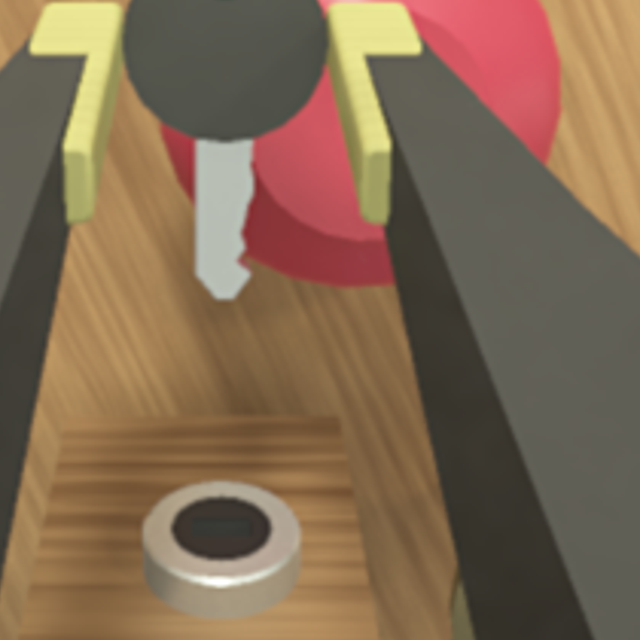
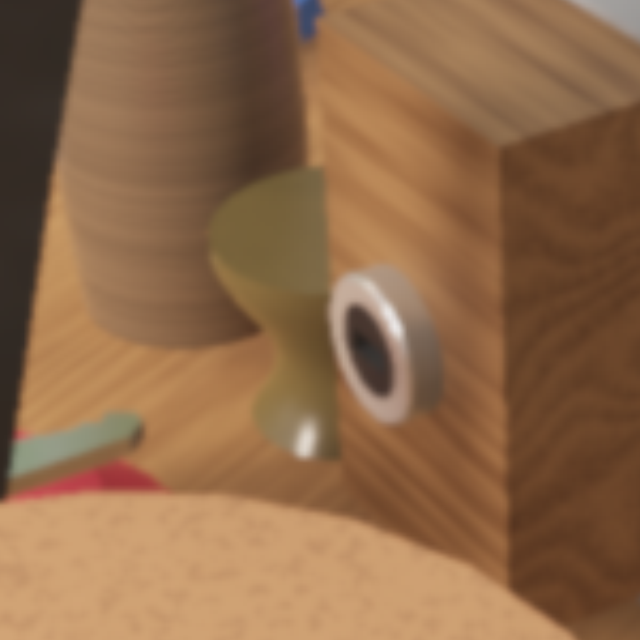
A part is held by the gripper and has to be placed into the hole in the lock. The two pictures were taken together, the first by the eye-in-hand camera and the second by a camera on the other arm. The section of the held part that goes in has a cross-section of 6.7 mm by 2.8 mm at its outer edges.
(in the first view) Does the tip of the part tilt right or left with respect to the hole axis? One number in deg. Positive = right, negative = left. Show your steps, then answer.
Tip at (224, 292)
30 mm back along its center line: (224, 50)
If it were straight, that would be at (224, 50)
The difference has a component of 0.0 px left
At about 8.62 px/mm, that's 0.0 / 8.62 = 0.0 mm
Its rear end leans asin(0.0 / 30) = 0° that way
So: 0
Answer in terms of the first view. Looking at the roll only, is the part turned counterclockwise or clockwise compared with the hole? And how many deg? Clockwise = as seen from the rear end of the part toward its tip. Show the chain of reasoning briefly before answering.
Across its tip, its midline runs from (216, 292) to (233, 292)
Matched to the hole, that would run from (216, 292) to (233, 292)
So it's rolled about 0°
So: 0°
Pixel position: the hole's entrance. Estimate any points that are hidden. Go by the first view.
(221, 527)
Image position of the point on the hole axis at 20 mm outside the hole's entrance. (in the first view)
(221, 380)
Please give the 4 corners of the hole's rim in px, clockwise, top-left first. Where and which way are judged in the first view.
(192, 518), (250, 518), (251, 536), (191, 536)
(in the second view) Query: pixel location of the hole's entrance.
(368, 350)
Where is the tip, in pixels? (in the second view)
(140, 424)
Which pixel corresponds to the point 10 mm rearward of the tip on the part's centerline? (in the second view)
(65, 450)
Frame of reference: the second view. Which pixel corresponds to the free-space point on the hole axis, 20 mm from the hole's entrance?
(228, 400)
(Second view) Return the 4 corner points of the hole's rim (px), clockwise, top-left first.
(353, 326), (383, 352), (384, 375), (354, 349)
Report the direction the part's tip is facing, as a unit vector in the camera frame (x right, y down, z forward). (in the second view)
[0.88, -0.27, 0.40]
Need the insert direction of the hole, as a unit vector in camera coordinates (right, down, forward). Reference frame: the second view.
[0.88, -0.27, 0.40]
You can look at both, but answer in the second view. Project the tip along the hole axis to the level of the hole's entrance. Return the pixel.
(367, 345)
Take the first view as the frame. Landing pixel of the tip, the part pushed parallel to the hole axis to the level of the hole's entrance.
(224, 530)
